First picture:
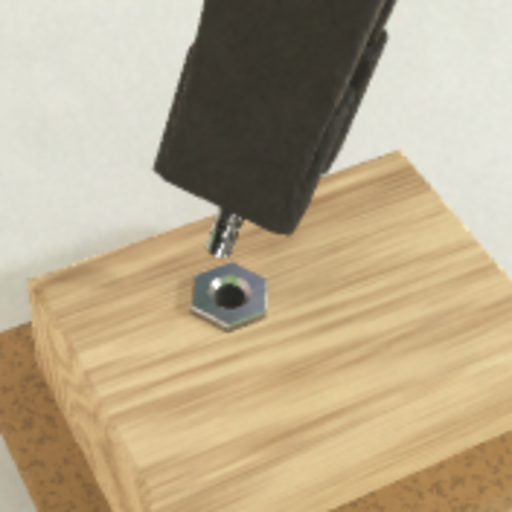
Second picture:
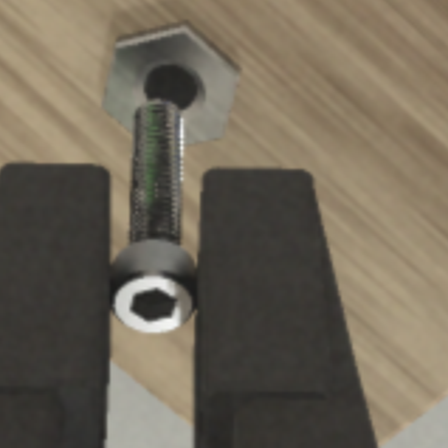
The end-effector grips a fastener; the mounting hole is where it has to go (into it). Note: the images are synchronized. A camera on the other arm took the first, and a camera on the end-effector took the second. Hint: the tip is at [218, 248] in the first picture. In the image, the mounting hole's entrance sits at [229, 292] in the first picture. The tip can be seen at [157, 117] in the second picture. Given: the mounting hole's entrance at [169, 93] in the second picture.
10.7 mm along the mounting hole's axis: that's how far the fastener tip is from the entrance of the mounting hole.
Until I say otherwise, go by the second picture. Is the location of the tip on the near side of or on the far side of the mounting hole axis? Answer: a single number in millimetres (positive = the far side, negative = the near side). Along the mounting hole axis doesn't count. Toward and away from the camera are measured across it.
-3

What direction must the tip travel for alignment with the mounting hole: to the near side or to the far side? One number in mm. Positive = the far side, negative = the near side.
+3

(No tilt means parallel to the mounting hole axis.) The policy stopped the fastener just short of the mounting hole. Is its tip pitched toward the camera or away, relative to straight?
Its tip is pitched toward the camera.

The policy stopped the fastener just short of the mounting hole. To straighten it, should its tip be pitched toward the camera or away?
Its tip should be pitched away from the camera.

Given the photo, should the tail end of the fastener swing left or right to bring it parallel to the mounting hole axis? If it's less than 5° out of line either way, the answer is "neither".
Left

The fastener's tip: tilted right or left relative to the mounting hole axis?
Left
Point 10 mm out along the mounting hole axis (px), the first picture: [231, 256]
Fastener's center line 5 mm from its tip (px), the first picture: [225, 229]
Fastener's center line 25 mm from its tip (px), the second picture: [153, 293]
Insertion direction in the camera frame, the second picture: [0.10, -0.43, 0.90]
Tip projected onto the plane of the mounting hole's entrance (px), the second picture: [170, 71]
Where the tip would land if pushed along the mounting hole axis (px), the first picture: [217, 287]
